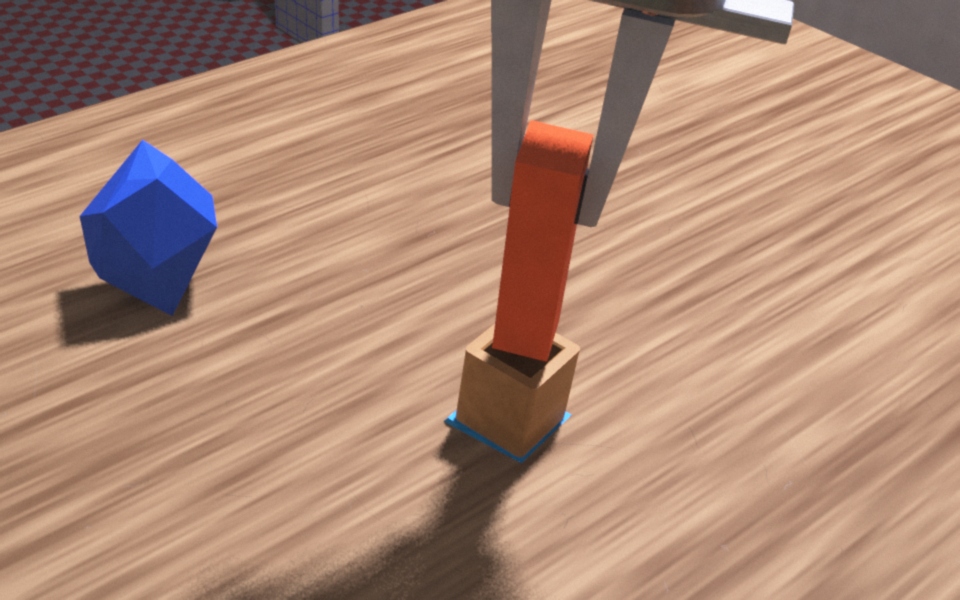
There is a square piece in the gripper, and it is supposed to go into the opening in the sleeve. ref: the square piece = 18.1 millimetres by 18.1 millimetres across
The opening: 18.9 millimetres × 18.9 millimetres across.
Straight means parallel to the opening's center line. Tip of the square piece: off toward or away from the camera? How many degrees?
Away, 9°

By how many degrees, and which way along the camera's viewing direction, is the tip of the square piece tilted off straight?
9° away from the camera

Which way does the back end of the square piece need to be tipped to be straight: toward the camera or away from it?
The back end needs to be tipped away from the camera.

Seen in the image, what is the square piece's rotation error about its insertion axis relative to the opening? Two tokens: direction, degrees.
anticlockwise 22

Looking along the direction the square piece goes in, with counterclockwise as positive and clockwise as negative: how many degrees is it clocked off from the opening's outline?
22°

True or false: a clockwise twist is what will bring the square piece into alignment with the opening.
True
